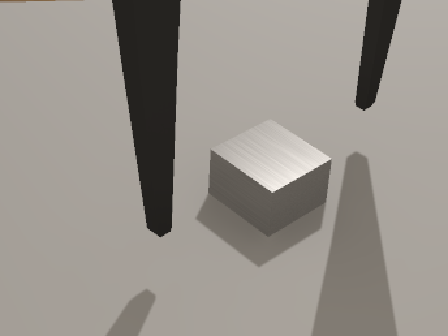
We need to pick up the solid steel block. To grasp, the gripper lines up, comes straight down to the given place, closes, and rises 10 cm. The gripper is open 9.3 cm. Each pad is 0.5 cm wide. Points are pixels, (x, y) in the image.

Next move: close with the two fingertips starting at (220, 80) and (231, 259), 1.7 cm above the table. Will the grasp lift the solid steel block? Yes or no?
No
